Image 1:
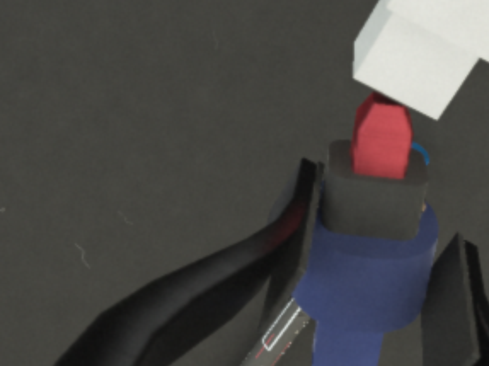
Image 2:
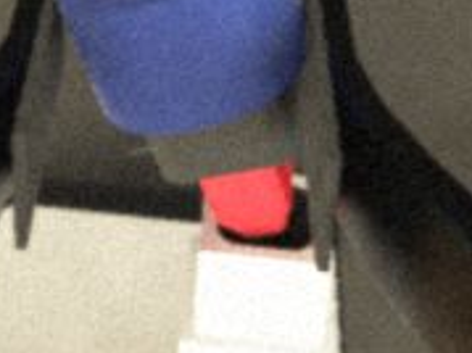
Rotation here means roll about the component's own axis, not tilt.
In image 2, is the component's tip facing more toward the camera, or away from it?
away
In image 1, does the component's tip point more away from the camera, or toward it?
toward
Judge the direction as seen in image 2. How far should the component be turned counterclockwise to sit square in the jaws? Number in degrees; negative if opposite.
5
